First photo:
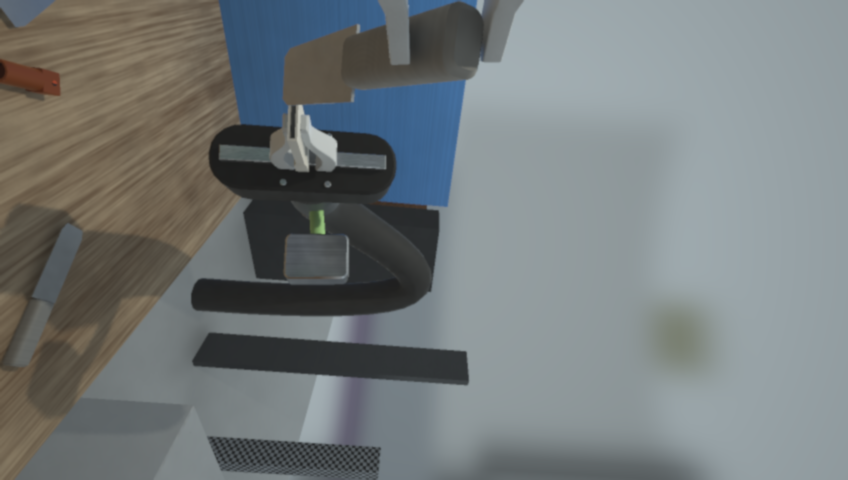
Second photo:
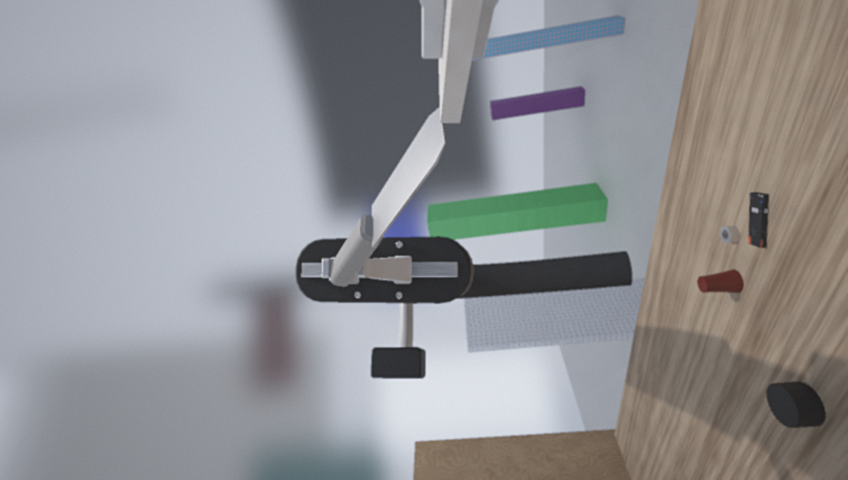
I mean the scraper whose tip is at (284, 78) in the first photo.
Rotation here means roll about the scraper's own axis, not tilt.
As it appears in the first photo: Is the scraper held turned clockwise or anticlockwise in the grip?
Clockwise
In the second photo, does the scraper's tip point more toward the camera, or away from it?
Toward
